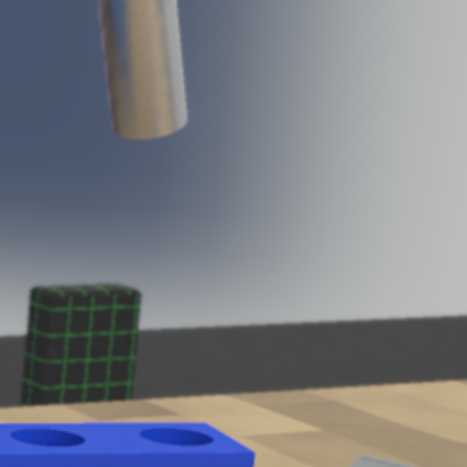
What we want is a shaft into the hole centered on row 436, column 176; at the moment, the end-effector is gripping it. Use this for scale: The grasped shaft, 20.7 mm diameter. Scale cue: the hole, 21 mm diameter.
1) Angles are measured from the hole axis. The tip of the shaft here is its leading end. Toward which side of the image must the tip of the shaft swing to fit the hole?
Left

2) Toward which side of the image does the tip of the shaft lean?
Right

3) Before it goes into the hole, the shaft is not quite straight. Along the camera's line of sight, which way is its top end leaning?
Toward the camera

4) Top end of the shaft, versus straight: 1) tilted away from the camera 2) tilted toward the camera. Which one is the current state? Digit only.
2

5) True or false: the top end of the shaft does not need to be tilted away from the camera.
False

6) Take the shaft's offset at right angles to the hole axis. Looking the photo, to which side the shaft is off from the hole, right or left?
Left

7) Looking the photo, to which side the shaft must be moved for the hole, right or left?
Right

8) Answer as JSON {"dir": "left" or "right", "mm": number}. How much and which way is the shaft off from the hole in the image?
{"dir": "left", "mm": 16.0}

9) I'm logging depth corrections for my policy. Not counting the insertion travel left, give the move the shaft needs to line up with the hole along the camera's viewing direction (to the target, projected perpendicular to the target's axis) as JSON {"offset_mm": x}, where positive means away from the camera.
{"offset_mm": -8.1}
